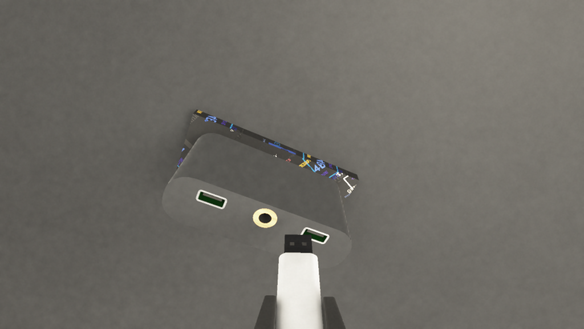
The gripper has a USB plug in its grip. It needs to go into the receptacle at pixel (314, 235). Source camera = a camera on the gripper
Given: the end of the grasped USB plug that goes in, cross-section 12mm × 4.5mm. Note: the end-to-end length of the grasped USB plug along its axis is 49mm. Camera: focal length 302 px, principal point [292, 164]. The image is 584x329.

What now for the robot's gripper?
Swing the USB plug's back end 3 deg to the near side, pivoting on its tip. Roll it 23 deg clockwise, as seen from its back end. Move the USB plug 8 mm right and 16 mm to the far side. Then slide it straight in.
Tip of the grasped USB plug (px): [297, 237]
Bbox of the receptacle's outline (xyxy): [301, 228, 327, 242]
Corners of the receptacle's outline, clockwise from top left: [306, 228], [327, 236], [323, 242], [301, 235]
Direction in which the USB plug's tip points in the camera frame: [0.01, -0.53, 0.85]
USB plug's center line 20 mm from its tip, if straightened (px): [298, 273]
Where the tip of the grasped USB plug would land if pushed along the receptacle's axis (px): [297, 213]
